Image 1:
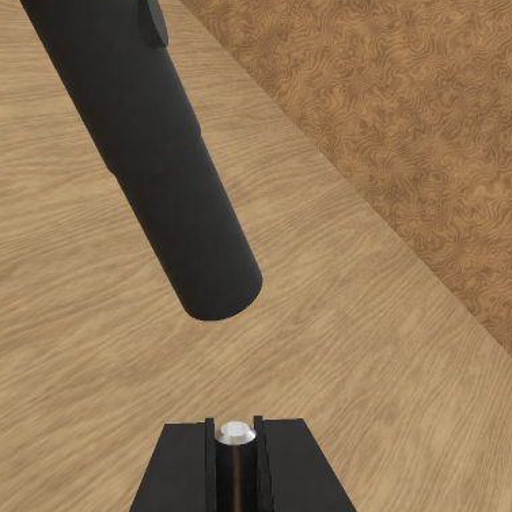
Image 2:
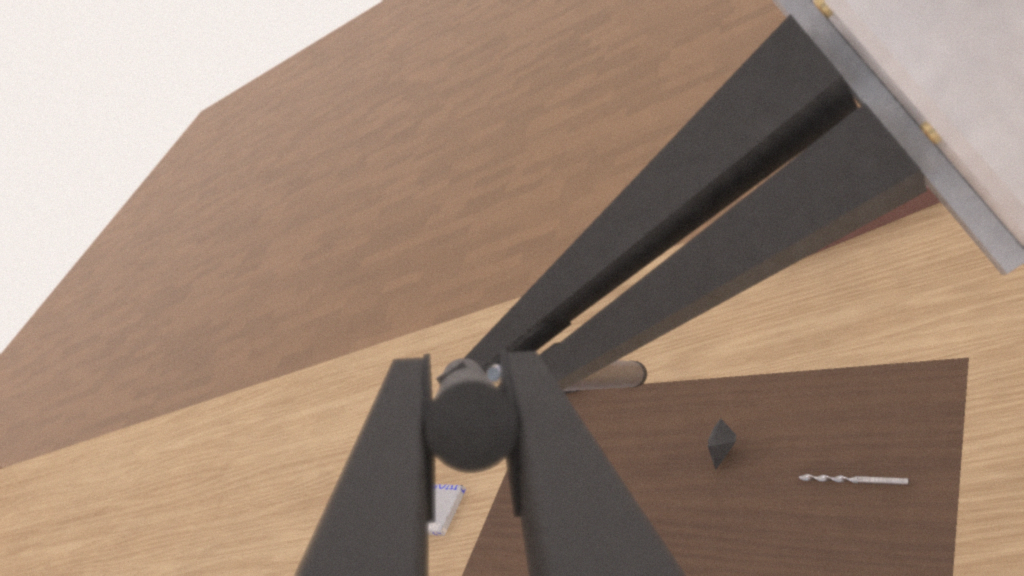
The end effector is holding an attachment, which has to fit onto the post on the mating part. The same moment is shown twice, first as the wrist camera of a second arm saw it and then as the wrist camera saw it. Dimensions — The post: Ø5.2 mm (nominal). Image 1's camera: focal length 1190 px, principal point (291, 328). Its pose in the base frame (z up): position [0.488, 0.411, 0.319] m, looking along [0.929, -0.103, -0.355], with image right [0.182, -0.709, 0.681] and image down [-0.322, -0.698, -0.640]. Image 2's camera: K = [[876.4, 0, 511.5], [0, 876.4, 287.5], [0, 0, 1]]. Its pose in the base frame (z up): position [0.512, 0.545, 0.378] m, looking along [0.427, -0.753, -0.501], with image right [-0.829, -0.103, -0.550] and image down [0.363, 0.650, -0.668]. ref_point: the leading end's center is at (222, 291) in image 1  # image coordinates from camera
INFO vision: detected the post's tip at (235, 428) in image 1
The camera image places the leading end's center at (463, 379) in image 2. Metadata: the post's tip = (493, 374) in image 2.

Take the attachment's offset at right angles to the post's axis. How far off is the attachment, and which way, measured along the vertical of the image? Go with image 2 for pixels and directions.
1 mm toward the bottom
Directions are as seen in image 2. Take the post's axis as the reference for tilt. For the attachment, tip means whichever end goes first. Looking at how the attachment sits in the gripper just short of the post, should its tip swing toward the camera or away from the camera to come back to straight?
Its tip should swing 26° toward the camera.
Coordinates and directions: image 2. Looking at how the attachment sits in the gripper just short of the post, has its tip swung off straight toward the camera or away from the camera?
Its tip has swung 26° away from the camera.
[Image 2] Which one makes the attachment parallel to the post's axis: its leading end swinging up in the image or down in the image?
down
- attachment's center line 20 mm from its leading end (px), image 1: (161, 162)
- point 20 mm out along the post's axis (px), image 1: (230, 280)
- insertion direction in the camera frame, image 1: [0.00, 0.90, 0.44]
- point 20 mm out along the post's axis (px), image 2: (460, 374)
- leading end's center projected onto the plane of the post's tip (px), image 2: (494, 379)
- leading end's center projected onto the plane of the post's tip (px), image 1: (227, 426)
